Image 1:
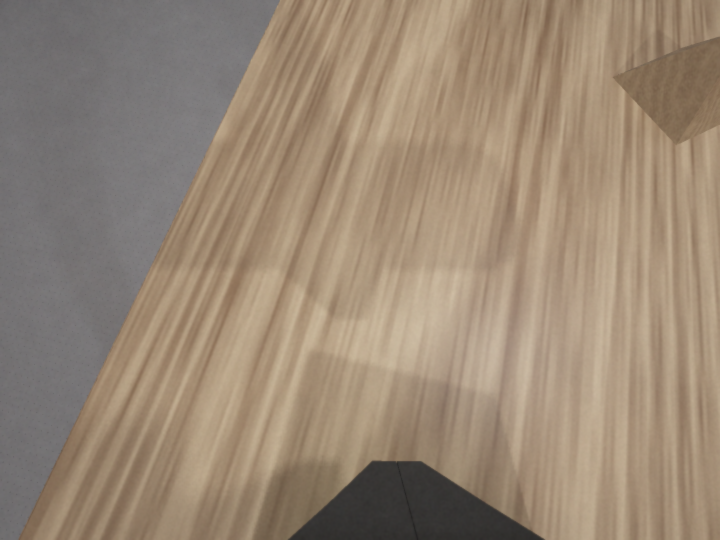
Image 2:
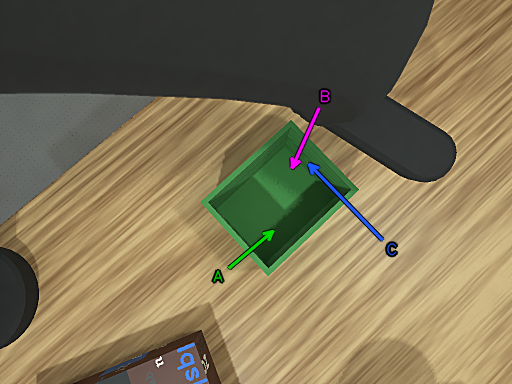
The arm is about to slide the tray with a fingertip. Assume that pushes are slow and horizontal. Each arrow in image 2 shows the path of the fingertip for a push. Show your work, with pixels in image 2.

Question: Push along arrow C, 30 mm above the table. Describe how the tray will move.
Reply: Center of mass: (277, 200)
Path: (381, 239) to (309, 164)
Looking along the push, its line passes 40 mm right of the center of mass.
Pushing on the right turns it counterclockwise.
Answer: It slides, and turns counterclockwise by about 45° (seen from above).
